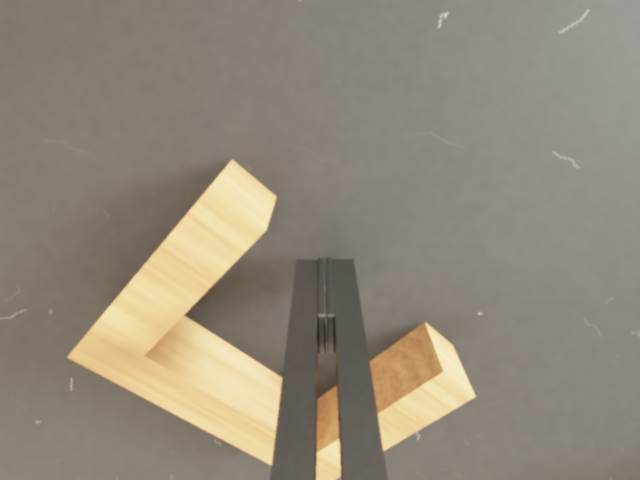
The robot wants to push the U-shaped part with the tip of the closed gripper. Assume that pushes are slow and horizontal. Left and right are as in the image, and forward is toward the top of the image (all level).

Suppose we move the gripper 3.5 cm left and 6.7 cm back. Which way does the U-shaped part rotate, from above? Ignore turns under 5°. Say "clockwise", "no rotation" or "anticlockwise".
no rotation
